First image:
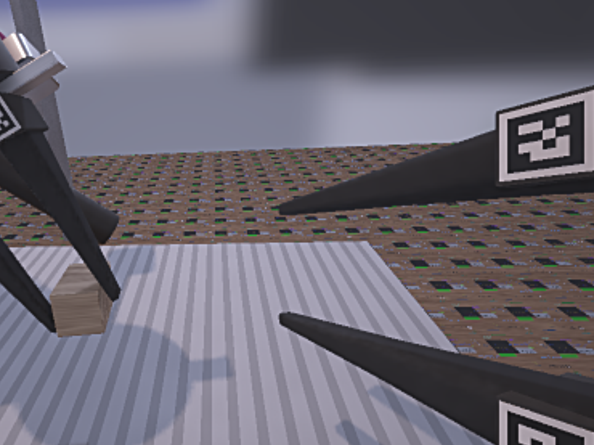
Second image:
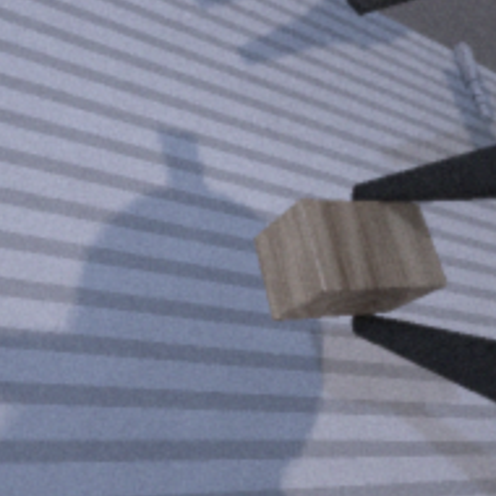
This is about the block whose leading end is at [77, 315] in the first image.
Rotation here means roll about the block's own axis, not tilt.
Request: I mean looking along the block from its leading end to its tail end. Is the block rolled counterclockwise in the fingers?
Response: No

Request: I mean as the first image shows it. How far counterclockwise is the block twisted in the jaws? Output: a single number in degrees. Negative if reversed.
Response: -26

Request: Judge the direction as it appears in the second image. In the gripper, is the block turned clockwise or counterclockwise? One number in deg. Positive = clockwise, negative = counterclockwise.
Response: -26

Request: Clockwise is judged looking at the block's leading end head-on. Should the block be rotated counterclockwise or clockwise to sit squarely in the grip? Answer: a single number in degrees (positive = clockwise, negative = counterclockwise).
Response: -26
